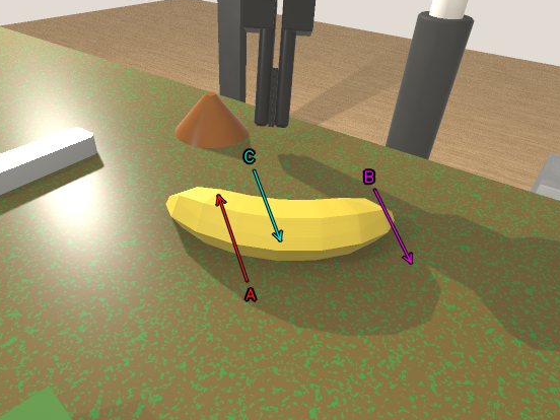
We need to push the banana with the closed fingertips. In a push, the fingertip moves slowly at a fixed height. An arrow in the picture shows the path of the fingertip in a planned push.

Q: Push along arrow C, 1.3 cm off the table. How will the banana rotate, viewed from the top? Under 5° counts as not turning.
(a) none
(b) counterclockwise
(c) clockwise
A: b
